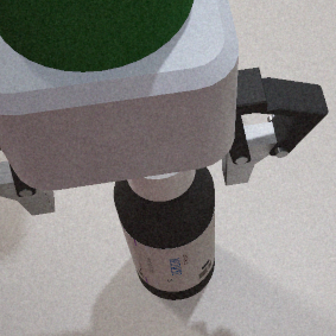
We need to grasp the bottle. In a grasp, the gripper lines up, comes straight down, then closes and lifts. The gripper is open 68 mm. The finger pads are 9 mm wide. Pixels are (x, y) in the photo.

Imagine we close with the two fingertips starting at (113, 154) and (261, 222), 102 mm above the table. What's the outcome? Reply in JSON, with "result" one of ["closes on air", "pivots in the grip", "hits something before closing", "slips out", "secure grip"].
{"result": "secure grip"}
